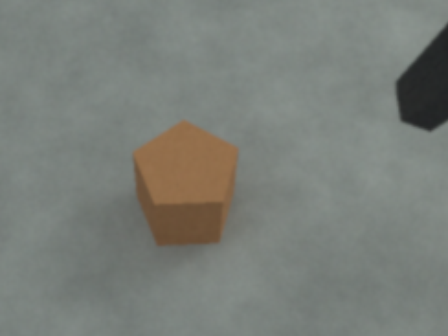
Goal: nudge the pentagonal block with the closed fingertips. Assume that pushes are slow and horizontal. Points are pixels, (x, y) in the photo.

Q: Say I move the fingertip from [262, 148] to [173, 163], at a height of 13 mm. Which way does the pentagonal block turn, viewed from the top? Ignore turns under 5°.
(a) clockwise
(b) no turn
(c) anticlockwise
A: c
